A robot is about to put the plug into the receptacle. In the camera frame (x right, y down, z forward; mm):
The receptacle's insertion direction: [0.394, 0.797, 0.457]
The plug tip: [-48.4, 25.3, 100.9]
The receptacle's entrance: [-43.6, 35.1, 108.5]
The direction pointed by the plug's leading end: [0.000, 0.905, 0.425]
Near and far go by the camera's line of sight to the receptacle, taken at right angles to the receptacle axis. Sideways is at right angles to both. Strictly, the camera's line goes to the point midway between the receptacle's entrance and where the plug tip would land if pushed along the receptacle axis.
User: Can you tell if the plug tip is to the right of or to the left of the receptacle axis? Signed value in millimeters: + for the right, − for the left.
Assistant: -0.9

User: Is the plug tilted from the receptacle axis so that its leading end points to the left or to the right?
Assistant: Left

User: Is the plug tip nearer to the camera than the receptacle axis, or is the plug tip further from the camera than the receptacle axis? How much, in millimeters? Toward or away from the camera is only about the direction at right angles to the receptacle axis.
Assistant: Nearer, 1.6 mm
